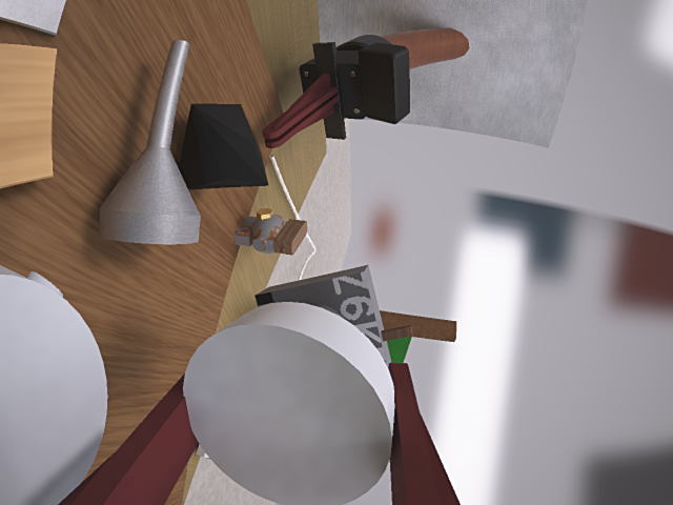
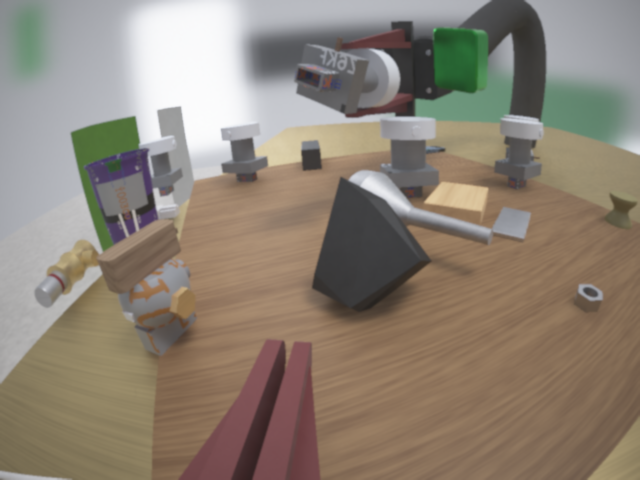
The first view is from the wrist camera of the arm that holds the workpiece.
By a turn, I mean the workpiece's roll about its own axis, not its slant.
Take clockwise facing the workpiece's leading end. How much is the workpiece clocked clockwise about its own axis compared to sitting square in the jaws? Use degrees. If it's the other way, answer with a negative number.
16
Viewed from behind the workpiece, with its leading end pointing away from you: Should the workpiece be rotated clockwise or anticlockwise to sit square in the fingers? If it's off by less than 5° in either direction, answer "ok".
clockwise
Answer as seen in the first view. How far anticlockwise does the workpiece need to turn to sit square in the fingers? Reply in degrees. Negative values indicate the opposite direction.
-16
